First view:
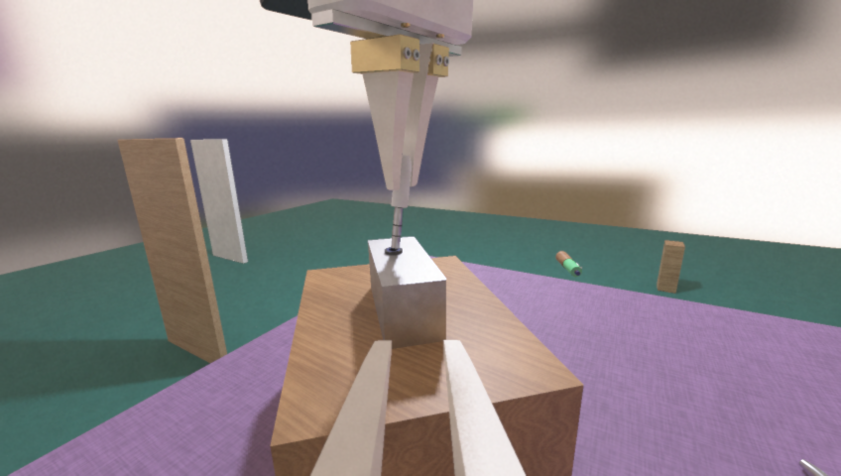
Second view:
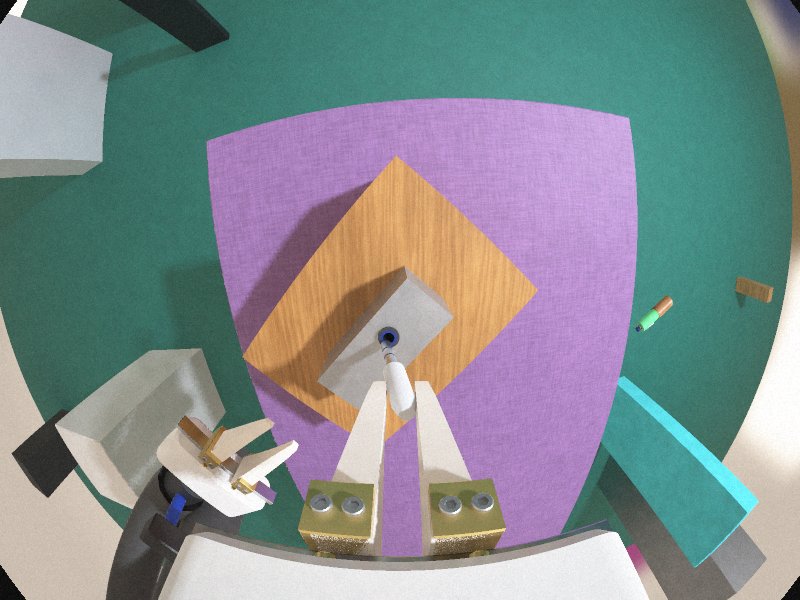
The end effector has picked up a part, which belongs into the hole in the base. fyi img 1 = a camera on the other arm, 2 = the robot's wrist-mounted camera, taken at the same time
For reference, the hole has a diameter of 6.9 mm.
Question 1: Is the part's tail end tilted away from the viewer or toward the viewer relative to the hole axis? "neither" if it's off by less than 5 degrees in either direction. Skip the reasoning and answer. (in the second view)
neither
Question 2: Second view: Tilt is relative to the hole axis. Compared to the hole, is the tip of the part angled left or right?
Left.
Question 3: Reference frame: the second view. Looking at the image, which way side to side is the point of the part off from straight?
Left
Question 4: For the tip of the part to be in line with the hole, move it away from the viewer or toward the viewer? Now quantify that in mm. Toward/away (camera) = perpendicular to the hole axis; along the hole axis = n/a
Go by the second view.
3.4 mm toward
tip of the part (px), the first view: x=395, y=248
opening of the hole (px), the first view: x=393, y=249
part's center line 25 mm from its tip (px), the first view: x=398, y=213
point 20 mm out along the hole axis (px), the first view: x=392, y=222
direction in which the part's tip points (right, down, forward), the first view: [-0.11, 0.98, 0.19]
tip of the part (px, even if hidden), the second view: x=385, y=344
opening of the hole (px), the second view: x=388, y=338
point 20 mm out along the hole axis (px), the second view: x=388, y=352
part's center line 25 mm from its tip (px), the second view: x=392, y=366
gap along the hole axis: 1.8 mm
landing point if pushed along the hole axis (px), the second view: x=385, y=343
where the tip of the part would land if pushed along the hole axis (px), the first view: x=395, y=250
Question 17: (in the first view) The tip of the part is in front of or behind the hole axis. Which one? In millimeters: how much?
3.5 mm in front
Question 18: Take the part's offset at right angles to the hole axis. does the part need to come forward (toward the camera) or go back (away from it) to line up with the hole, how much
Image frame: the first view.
back, 3.5 mm
